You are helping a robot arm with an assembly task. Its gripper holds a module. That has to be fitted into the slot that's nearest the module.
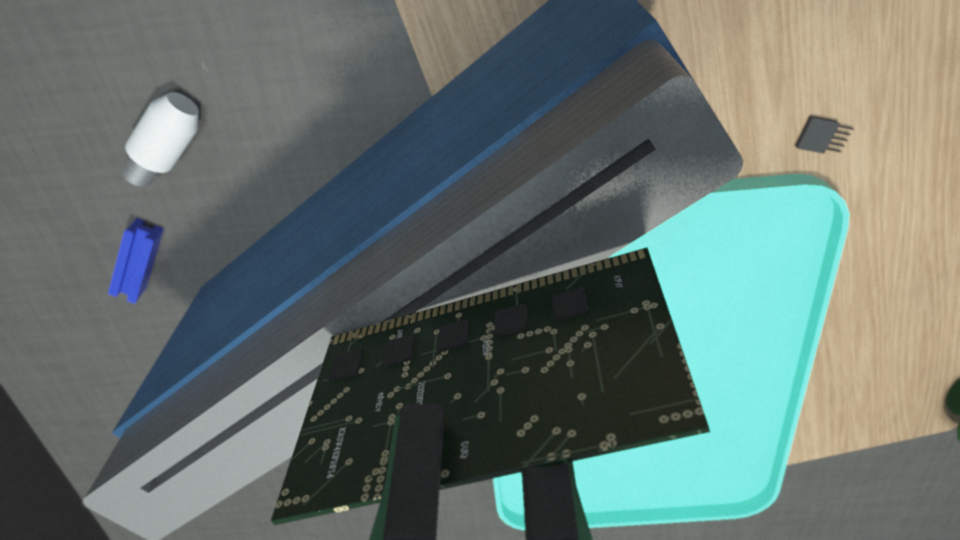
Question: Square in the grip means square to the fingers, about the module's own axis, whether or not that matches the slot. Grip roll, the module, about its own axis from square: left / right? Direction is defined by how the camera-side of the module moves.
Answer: left

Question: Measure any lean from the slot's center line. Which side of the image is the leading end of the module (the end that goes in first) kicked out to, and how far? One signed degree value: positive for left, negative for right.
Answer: -2°

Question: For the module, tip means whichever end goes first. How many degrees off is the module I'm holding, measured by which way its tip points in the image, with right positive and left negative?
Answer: 2°

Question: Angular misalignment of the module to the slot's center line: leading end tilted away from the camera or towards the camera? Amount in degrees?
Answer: towards, 1°

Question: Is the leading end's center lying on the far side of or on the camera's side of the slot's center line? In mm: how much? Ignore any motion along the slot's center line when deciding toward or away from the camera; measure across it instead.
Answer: far side, 12.1 mm

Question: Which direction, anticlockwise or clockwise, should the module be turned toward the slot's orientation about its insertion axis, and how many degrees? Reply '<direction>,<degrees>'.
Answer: anticlockwise,18

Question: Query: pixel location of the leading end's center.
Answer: [481, 296]

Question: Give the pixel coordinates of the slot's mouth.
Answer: [498, 248]

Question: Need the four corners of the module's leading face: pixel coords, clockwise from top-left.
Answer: [338, 333], [639, 248], [640, 253], [340, 338]

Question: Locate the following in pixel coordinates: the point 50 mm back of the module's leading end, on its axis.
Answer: [474, 459]

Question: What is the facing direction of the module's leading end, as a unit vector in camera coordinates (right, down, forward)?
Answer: [0.03, -0.58, 0.82]

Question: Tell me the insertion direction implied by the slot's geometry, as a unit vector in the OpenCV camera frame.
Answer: [-0.01, -0.56, 0.83]

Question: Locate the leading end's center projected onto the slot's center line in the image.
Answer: [499, 254]

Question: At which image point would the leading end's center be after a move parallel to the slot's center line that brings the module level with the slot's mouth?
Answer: [481, 289]
